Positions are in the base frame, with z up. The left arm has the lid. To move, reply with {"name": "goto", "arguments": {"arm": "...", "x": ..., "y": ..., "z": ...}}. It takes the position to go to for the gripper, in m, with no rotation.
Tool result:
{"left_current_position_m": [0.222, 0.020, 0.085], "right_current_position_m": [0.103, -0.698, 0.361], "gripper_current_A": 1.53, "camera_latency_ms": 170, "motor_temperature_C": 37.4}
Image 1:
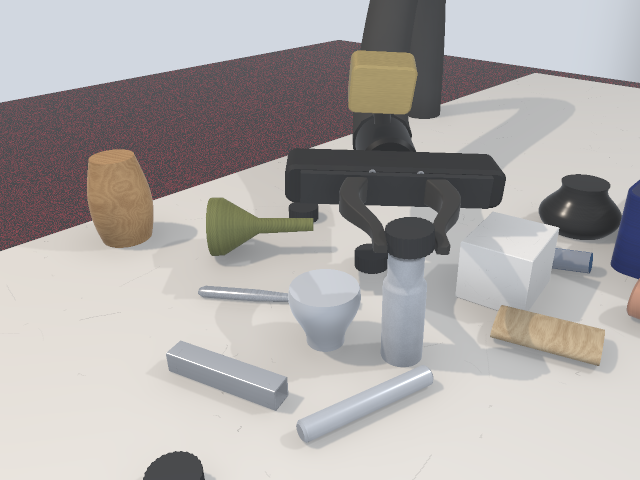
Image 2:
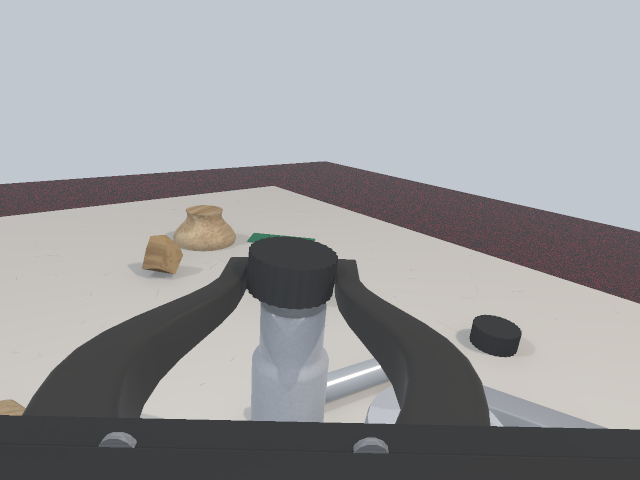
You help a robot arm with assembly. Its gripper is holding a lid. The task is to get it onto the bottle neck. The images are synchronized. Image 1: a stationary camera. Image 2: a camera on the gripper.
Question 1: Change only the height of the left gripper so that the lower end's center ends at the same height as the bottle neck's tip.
{"name": "goto", "arguments": {"arm": "left", "x": 0.222, "y": 0.020, "z": 0.080}}
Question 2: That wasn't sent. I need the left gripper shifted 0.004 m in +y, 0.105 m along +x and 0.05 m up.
{"name": "goto", "arguments": {"arm": "left", "x": 0.327, "y": 0.024, "z": 0.135}}
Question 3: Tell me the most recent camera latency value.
170 ms
